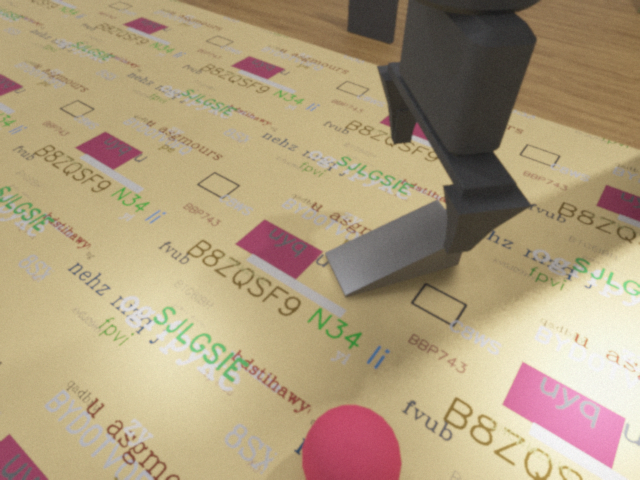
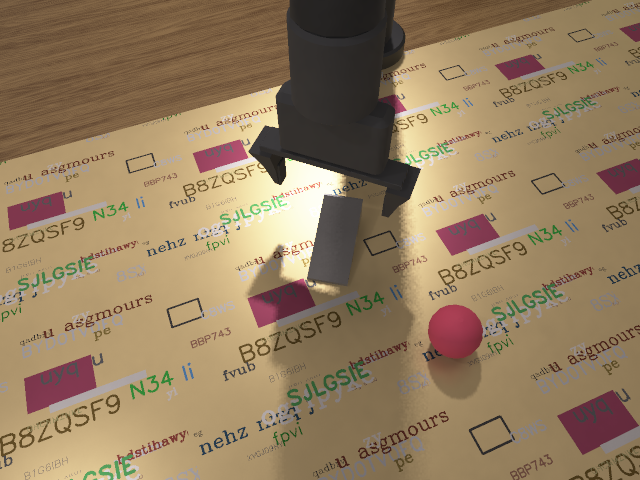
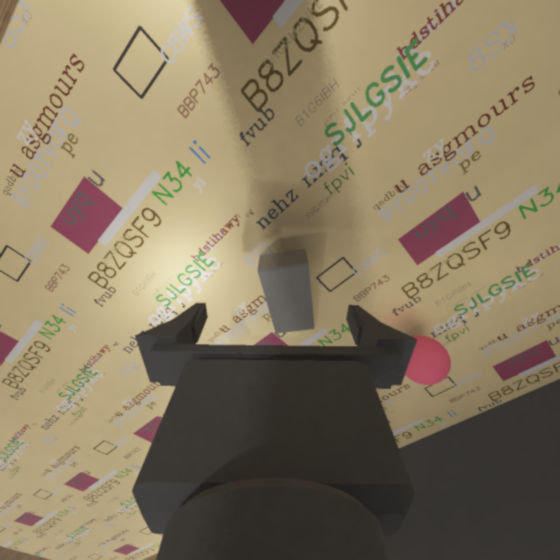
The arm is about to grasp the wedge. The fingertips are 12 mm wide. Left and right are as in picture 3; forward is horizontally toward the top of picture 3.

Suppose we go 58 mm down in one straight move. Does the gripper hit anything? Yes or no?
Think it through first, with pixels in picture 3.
Path of the gripper's tip: [277, 310] to [277, 270]
Height above the table: 49 mm to -9 mm
After 49 mm, a finger hits the table at [334, 270].
Answer: Yes
